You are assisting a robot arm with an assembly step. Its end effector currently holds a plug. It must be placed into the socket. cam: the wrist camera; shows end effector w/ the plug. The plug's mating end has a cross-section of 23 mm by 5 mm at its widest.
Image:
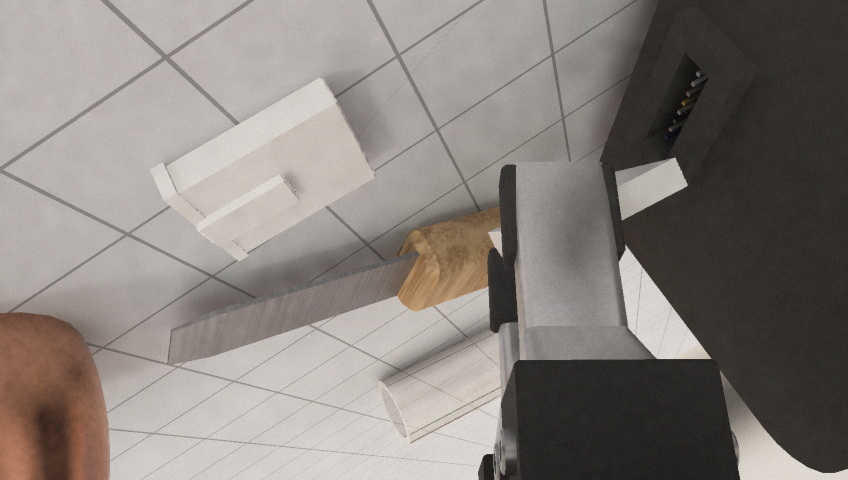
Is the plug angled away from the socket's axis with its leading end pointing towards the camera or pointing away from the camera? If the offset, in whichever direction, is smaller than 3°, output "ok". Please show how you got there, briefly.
Leading end at [645, 178]
10 mm back along its center line: [598, 202]
If it were straight, that would be at [598, 202]
The difference has a component of 0.0 px towards the camera
At about 2.53 px/mm, that's 0.0 / 2.53 = 0.0 mm
Its back end leans asin(0.0 / 10) = 0° that way
Final answer: ok
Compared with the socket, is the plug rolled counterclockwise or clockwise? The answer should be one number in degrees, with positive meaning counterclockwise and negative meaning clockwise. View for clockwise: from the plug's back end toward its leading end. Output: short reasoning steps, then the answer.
Across its leading end, its midline runs from [640, 165] to [651, 191]
Matched to the socket, that would run from [637, 167] to [654, 189]
So it's rolled about 28° clockwise
Final answer: -28
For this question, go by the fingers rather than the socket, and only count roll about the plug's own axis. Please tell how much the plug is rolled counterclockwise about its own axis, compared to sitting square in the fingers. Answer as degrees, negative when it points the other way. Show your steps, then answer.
Across its leading end, its midline runs from [640, 165] to [651, 191]
Square in the fingers, that would run from [637, 167] to [654, 189]
So it's rolled about 28° clockwise
Final answer: -28
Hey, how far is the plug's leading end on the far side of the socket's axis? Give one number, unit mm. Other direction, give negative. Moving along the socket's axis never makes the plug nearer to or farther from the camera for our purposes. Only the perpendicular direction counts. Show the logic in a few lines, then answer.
Leading end at [645, 178], socket at [673, 111]
Gap along the axis ≈ 6.4 mm
Pushed straight in, it lands at [675, 163]
Its miss has a component of 22.6 px away from the camera
Scale that way ≈ 3.29 px/mm
Offset = 22.6 / 3.29 = 6.9 mm
Final answer: 6.9
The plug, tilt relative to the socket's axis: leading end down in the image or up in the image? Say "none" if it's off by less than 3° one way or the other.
none
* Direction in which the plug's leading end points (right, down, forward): [0.88, -0.44, 0.20]
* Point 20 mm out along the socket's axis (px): [574, 161]
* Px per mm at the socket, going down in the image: 5.9
